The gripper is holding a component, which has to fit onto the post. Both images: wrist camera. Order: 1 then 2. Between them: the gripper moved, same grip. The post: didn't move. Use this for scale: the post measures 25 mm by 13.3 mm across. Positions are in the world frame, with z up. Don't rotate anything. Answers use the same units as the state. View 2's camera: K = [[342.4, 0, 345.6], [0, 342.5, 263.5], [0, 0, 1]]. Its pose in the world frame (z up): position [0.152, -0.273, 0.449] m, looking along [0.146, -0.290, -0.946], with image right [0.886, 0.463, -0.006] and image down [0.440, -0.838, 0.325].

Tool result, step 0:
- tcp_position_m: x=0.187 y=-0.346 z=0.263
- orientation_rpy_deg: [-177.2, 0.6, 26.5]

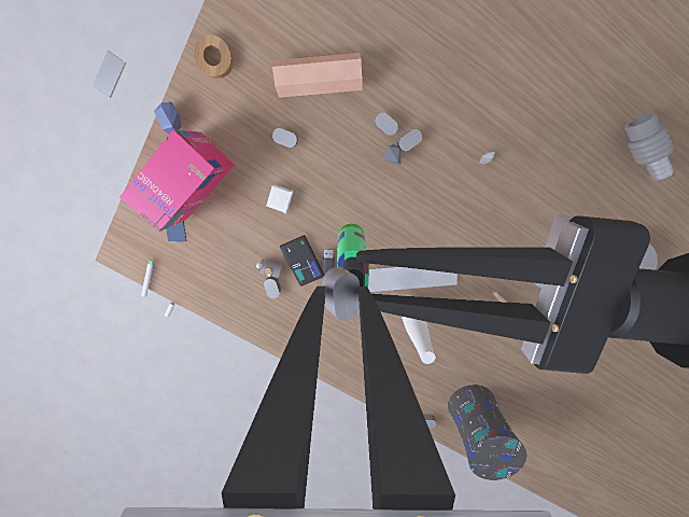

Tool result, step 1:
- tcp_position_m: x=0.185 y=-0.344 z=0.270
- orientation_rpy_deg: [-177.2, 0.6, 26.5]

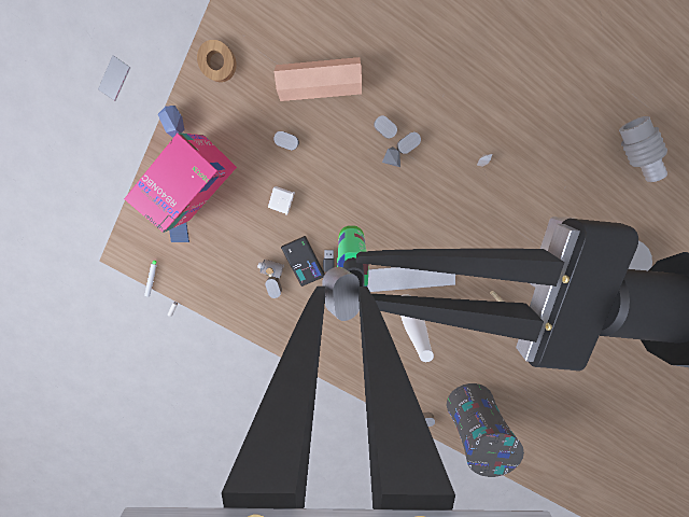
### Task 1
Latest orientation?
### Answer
[-177.2, 0.6, 26.5]
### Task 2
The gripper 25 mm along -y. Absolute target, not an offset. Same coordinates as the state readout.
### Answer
x=0.185 y=-0.369 z=0.270
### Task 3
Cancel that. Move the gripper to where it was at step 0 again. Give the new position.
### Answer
x=0.187 y=-0.346 z=0.263
